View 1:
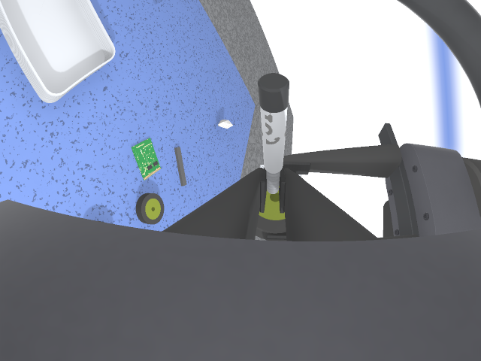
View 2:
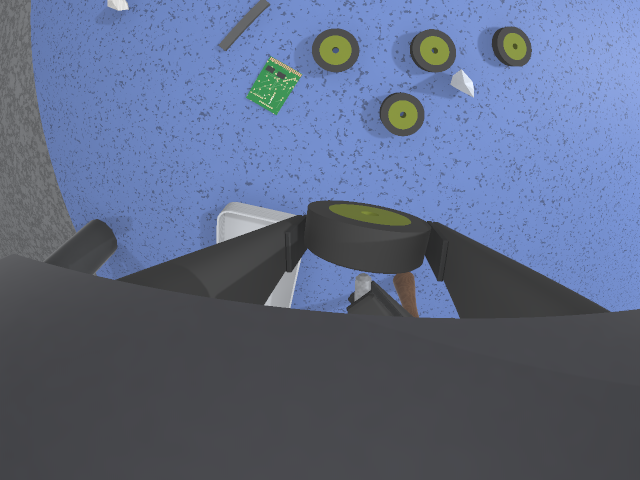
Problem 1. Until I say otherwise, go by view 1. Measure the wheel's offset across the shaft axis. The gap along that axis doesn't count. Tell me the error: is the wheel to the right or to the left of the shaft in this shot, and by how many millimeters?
To the right, 1.7 millimeters
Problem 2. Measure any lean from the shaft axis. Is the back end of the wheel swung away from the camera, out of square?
No
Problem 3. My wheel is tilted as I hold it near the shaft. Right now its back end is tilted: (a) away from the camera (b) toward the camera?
b
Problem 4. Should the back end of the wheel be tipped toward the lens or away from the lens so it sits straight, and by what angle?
Away from the lens, 7.7°
